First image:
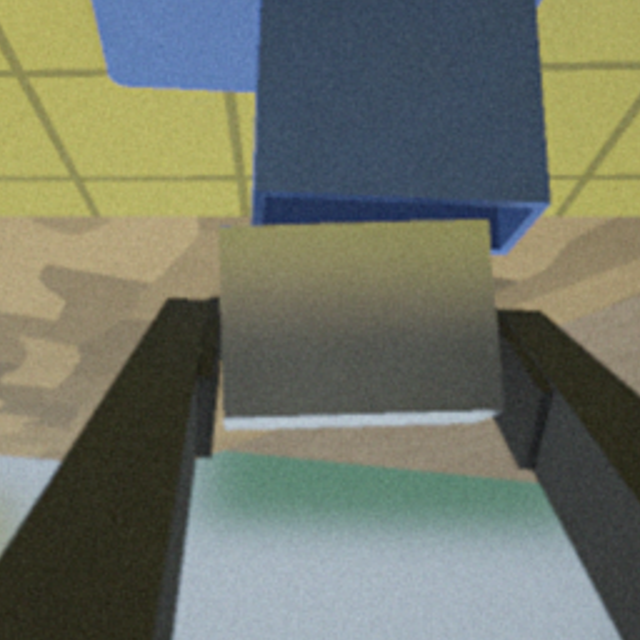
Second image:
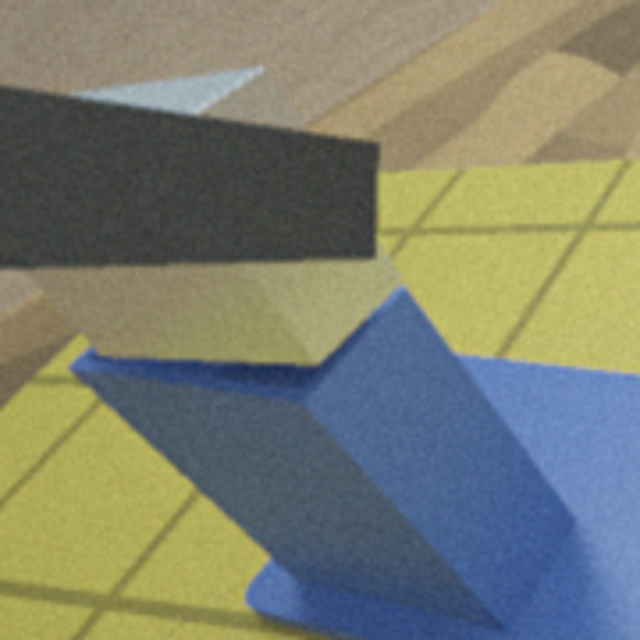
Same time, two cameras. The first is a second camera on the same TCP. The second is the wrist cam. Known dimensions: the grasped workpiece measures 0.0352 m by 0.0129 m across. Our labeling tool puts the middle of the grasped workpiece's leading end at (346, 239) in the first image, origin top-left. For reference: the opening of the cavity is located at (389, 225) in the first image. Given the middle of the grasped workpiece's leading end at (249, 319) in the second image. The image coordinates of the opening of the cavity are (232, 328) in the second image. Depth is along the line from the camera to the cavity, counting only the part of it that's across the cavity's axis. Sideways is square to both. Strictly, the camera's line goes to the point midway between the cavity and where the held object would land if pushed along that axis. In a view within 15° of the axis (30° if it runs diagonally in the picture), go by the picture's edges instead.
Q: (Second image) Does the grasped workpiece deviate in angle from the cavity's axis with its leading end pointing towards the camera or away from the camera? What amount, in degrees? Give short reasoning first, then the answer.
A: If it were straight, the grasped workpiece would be seen about 63° from end-on
It's seen about 68° from end-on
Its rear end leans 68 - 63 = 5° away from the camera, so its leading end points towards the camera
Final answer: Towards, 5°

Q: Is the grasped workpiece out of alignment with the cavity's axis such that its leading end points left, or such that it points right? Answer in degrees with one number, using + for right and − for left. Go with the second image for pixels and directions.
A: -3

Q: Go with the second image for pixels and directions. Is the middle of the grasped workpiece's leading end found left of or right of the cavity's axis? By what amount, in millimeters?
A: Right, 1.8 mm

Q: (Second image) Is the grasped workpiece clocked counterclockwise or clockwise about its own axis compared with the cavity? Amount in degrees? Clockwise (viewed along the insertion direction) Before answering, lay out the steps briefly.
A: Across its leading end, its midline runs from (202, 360) to (292, 282)
Matched to the cavity, that would run from (201, 360) to (293, 282)
So it's rolled about 1° counterclockwise
Final answer: Counterclockwise, 1°

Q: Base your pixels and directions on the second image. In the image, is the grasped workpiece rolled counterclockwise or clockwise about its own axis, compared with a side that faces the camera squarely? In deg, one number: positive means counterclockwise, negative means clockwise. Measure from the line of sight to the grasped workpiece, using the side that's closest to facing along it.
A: 27

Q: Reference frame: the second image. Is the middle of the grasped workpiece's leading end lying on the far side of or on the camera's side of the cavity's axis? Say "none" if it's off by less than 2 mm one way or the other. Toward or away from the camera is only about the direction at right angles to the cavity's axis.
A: Camera's side
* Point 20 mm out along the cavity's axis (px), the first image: (392, 361)
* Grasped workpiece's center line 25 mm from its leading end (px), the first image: (356, 418)
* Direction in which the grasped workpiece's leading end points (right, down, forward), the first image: [-0.03, -0.99, 0.17]
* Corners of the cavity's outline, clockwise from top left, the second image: (85, 359), (175, 277), (387, 295), (302, 390)
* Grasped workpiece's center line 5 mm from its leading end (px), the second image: (221, 283)
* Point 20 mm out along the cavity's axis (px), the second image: (108, 190)
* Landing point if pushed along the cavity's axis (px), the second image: (265, 338)
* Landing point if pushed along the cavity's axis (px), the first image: (346, 220)
